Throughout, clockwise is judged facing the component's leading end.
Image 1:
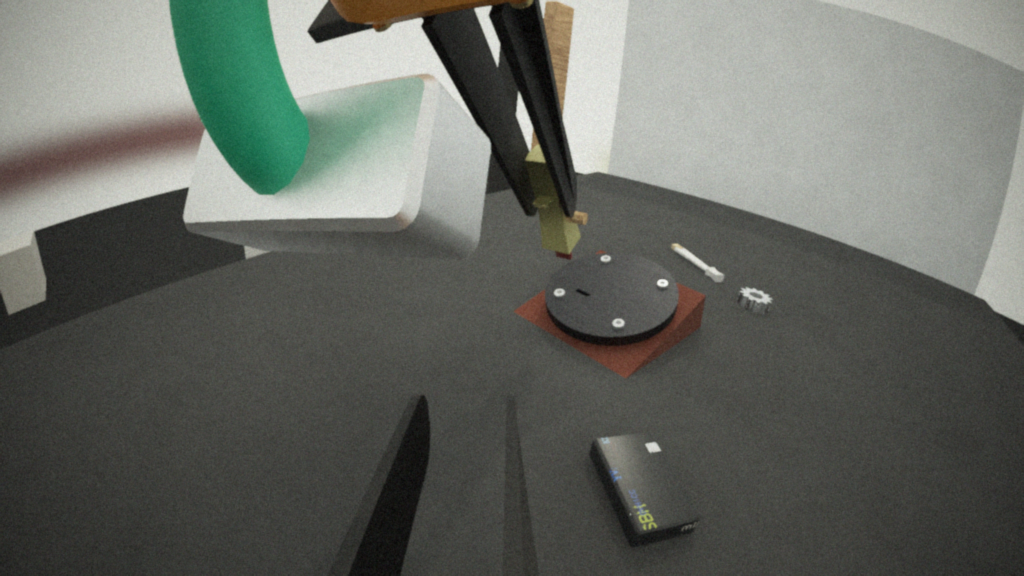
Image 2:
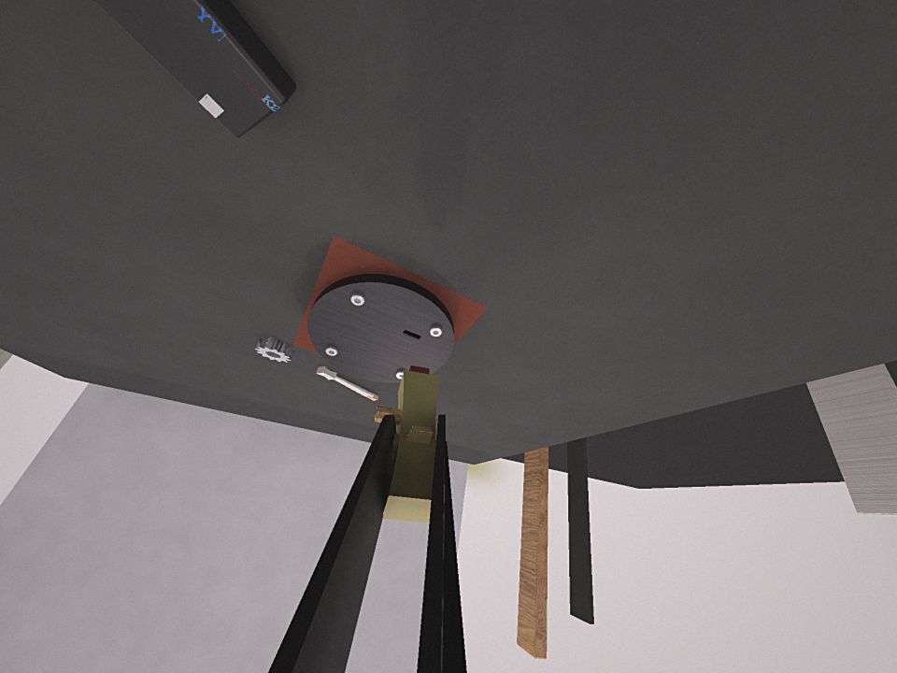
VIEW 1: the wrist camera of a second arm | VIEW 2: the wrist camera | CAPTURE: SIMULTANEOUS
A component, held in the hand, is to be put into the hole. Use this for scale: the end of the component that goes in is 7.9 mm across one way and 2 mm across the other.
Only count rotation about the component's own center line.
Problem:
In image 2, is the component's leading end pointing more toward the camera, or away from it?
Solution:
away
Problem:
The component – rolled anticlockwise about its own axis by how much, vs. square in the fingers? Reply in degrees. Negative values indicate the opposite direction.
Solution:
+15.3
